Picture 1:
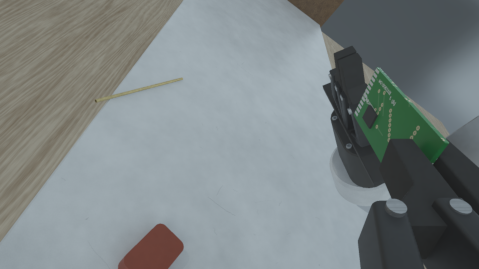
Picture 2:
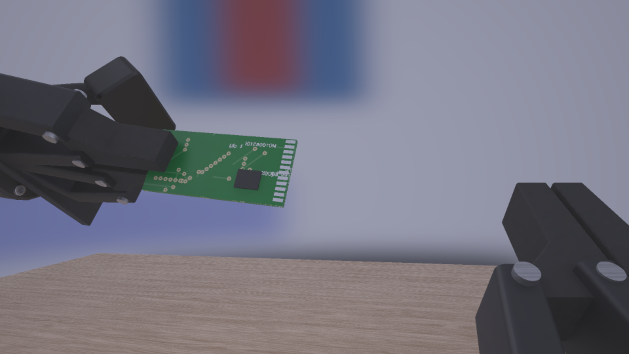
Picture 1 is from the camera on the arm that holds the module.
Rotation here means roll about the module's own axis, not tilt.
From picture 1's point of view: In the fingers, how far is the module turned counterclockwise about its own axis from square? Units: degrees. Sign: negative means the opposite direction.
-10.3

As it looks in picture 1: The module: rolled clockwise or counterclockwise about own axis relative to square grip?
clockwise

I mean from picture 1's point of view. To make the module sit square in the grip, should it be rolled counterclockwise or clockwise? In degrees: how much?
counterclockwise, 10.3°

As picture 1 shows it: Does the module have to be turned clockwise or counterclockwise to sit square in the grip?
counterclockwise
